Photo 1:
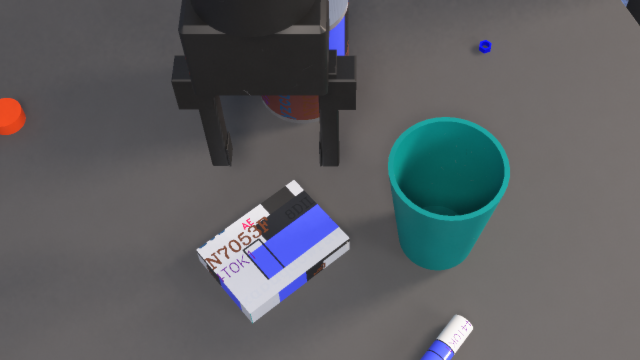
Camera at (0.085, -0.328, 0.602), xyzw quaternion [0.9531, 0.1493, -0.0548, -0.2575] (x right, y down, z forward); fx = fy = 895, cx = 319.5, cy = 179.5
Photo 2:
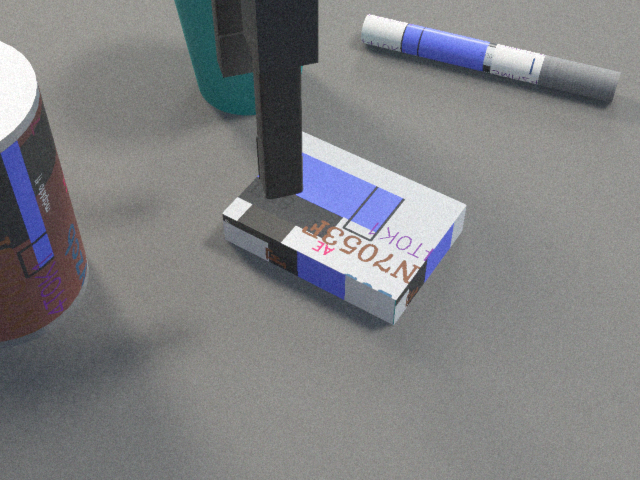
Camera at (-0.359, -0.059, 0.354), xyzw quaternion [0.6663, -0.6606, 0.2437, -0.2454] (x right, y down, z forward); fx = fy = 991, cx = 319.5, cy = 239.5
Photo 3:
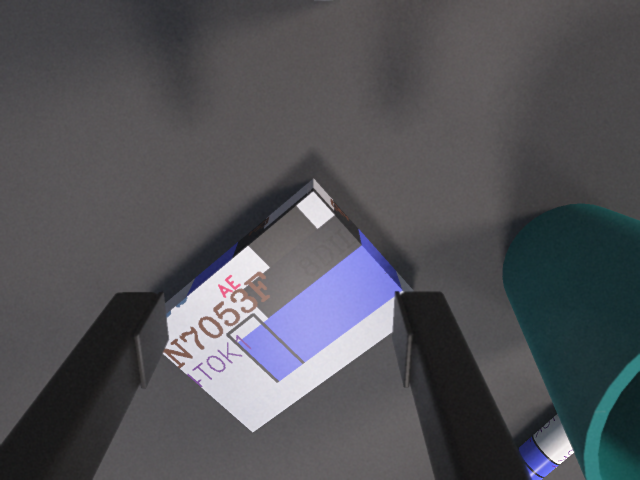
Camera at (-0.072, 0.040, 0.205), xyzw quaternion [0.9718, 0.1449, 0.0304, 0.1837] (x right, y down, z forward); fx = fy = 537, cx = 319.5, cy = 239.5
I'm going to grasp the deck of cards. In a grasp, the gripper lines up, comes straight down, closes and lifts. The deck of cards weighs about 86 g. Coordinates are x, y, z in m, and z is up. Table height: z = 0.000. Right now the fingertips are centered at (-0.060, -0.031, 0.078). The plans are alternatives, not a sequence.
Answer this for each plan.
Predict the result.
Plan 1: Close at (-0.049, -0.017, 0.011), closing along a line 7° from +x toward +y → It slips out as the fingers close.
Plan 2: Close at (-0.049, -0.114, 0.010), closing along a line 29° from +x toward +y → A finger catches its edge, and pushes it aside.
